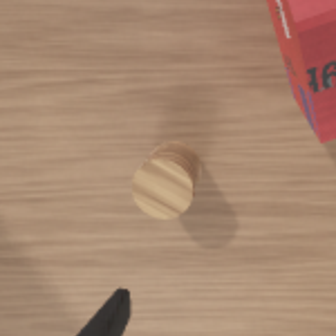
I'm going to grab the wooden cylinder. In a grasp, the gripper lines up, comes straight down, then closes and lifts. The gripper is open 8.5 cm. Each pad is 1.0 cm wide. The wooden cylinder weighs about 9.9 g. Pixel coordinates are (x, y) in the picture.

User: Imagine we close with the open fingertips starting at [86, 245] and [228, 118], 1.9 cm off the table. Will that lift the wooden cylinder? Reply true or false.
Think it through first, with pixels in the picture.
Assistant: Way in: clear.
The fingers overlap it by 1.7 cm from their tips.
Width at the pads: 2.3 cm
Once gripped, the pads press on it head-on.
Weight: about 9.9 g
Center of mass: [169, 178], 0.2 cm horizontally from the middle of where it's gripped
The pads can hold that.
Answer: true
